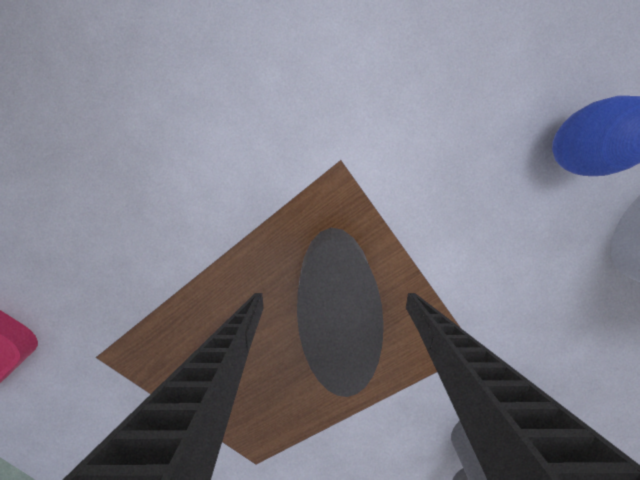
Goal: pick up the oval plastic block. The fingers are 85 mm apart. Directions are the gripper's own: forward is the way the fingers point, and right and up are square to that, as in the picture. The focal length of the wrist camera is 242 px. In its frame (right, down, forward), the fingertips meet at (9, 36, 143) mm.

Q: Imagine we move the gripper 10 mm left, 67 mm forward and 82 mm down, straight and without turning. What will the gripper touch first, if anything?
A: The oval plastic block
